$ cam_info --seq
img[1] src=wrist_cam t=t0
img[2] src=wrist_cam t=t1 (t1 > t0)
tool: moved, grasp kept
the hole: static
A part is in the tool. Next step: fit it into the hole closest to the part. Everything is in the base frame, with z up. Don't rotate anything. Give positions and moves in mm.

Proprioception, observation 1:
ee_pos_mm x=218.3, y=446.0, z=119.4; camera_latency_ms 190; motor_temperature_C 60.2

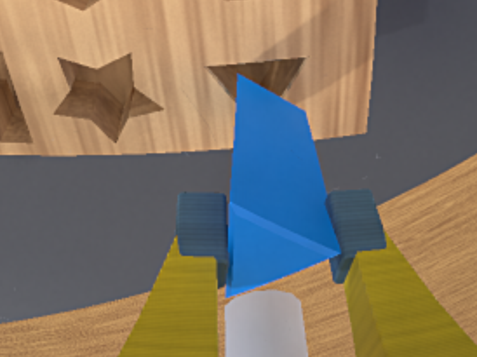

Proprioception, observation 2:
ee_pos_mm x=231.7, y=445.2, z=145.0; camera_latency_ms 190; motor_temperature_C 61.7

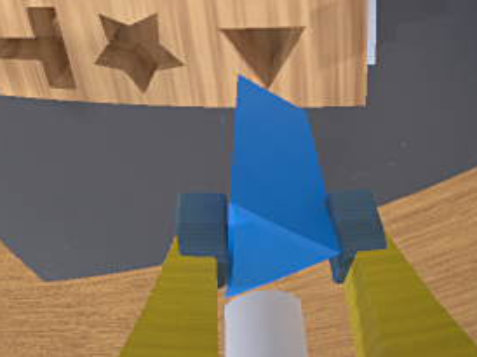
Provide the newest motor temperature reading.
61.7 C

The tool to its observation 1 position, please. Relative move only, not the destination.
x=-13.4, y=0.8, z=-25.6
